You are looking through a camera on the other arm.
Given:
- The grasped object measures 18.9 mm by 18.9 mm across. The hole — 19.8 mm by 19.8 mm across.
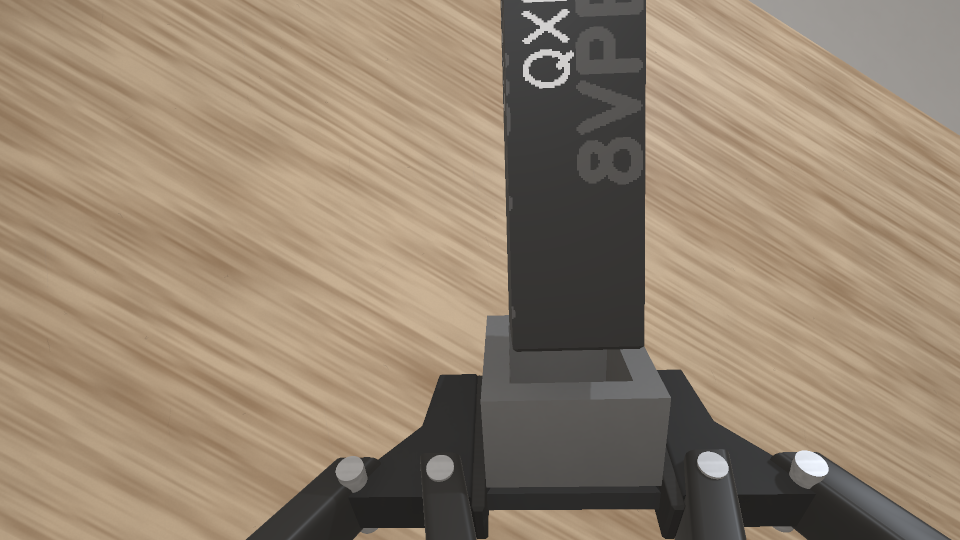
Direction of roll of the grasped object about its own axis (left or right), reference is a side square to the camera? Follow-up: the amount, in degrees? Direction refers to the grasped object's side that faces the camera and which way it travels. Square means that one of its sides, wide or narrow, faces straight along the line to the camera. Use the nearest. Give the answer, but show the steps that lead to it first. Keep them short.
Across its leading end, its midline runs from (514, 336) to (623, 333)
Square to the camera, that would run from (514, 334) to (624, 335)
So it's rolled about 8° right
Final answer: 8° right
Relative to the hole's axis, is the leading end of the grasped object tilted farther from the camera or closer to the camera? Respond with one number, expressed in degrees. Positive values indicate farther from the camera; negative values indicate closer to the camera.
-15
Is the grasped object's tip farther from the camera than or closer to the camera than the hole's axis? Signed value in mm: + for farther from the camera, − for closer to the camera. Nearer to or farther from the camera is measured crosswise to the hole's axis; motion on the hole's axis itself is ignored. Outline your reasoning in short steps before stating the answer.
Leading end at (568, 335), hole at (563, 350)
Gap along the axis ≈ 6.4 mm
Pushed straight in, it lands at (568, 368)
Its miss has a component of 18.2 px closer to the camera
Scale that way ≈ 3.1 px/mm
Offset = 18.2 / 3.1 = 5.9 mm
Final answer: -5.9
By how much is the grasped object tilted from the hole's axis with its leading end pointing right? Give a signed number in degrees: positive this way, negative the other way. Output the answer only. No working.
+1
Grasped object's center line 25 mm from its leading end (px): (566, 180)
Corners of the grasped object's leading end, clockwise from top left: (512, 324), (610, 322), (639, 348), (516, 351)
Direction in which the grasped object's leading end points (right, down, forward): [0.03, 0.99, 0.11]
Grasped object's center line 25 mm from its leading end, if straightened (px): (570, 183)
